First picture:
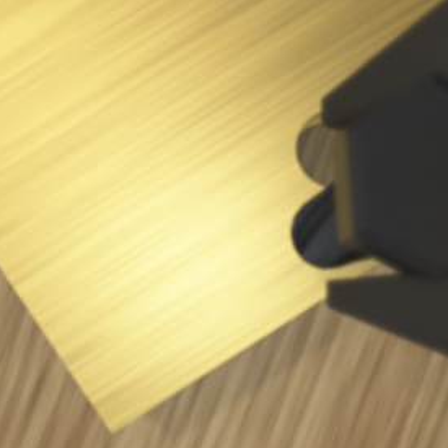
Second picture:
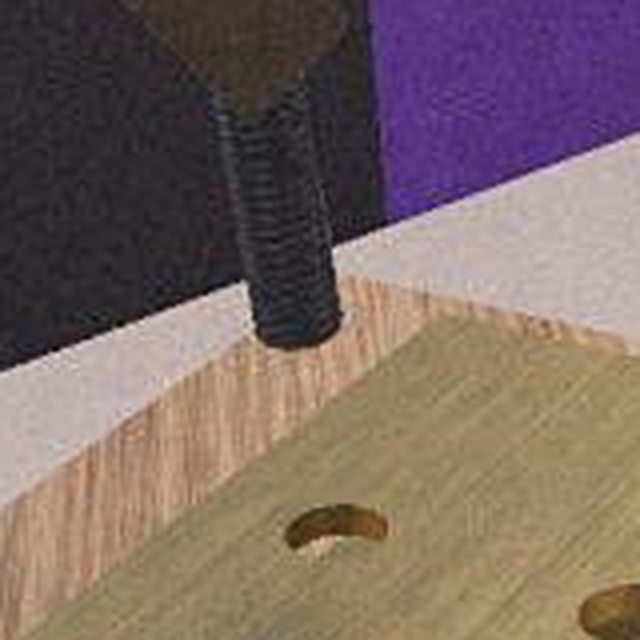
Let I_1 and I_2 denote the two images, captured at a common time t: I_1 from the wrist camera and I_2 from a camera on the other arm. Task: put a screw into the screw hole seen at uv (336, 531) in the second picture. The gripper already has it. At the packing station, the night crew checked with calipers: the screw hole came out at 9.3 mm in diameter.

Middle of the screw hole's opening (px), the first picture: [334, 149]
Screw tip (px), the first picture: [325, 233]
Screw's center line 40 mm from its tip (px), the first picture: [422, 185]
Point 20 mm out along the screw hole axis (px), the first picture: [354, 131]
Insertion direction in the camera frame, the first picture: [-0.10, -0.07, 0.99]
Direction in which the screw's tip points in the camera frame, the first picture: [-0.18, 0.00, 0.98]
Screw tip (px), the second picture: [299, 328]
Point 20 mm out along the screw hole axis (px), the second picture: [314, 325]
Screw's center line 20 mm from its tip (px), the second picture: [264, 121]
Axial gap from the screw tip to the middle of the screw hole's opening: 14.7 mm
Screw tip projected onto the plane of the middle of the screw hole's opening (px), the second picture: [315, 474]
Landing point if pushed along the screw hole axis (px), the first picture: [314, 235]
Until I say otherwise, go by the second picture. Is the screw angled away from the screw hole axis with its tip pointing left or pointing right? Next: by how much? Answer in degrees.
Right, 3 degrees
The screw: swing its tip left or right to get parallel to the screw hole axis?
Left
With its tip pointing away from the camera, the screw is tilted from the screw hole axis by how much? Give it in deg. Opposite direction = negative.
5
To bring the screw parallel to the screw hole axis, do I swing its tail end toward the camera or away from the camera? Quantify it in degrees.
Away, 5 degrees
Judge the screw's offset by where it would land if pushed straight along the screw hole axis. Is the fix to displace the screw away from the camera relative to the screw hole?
No
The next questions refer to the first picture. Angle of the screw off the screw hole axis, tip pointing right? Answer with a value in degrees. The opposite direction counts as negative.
-5
